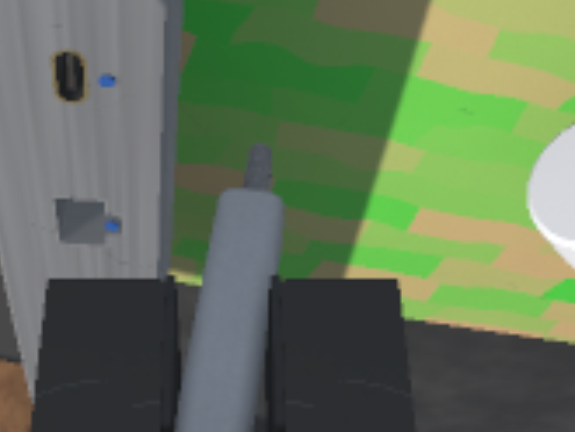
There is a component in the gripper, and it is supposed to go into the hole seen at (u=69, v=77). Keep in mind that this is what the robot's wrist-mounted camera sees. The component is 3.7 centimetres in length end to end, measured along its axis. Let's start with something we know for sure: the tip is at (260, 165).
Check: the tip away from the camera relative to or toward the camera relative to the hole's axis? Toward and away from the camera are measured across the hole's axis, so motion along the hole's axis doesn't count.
toward

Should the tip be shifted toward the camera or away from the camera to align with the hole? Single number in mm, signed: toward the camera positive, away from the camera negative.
-2

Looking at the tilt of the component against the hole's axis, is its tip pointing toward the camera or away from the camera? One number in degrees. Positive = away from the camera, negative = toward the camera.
+2.1

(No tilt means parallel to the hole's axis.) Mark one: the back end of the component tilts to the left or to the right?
left

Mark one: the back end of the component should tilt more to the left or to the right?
right

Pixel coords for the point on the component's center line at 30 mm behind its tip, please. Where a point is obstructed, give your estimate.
(217, 412)

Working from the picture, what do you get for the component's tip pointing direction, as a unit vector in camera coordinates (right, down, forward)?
[0.16, -0.79, 0.60]

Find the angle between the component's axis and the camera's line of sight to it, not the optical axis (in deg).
52.5 deg

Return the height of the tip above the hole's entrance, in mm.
12 mm

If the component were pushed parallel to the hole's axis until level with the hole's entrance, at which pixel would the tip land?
(263, 82)
